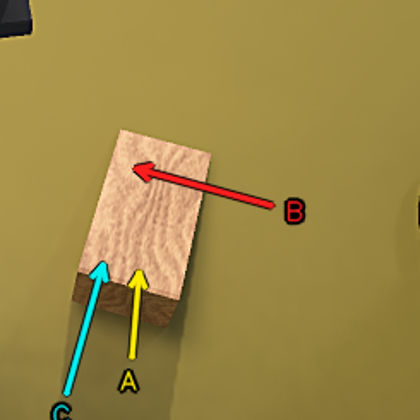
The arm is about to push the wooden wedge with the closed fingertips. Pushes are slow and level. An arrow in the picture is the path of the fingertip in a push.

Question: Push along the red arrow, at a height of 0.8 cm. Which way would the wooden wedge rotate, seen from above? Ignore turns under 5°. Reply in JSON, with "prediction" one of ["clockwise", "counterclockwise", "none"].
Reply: {"prediction": "counterclockwise"}
